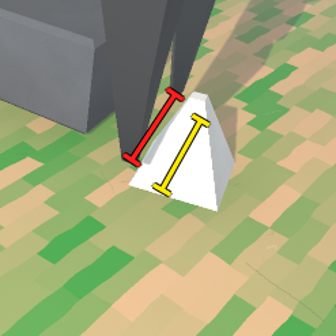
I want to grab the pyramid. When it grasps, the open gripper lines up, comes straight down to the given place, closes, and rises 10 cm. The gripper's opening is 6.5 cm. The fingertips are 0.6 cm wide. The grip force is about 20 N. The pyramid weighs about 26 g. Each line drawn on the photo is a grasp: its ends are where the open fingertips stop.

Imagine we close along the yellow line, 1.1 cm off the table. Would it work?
Yes
